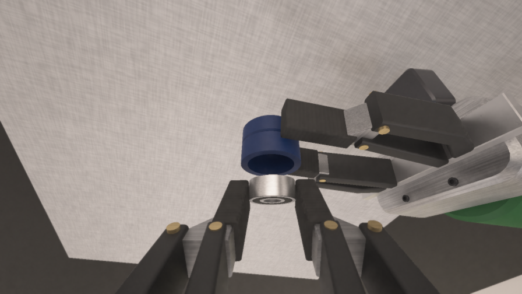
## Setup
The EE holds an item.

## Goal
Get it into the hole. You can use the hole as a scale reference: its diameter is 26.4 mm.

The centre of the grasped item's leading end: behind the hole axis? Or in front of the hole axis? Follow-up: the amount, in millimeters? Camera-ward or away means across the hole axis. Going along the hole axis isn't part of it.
behind, 3.9 mm

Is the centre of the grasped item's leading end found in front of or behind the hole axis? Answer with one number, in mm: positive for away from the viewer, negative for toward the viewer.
3.9

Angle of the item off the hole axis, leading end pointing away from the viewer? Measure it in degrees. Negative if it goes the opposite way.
-5.4

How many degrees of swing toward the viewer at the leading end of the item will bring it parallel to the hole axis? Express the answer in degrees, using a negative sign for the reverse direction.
-5.4
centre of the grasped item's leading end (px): [272, 181]
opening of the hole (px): [270, 165]
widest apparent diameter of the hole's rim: 47 px
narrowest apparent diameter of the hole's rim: 20 px
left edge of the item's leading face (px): [249, 182]
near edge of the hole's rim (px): [270, 154]
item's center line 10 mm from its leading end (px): [272, 199]
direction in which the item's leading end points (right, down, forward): [-0.01, -0.91, 0.42]
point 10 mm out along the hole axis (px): [271, 181]
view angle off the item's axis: 74.1°
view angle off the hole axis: 64.2°

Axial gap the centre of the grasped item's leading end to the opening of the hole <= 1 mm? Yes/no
no
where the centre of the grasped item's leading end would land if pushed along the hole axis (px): [271, 168]
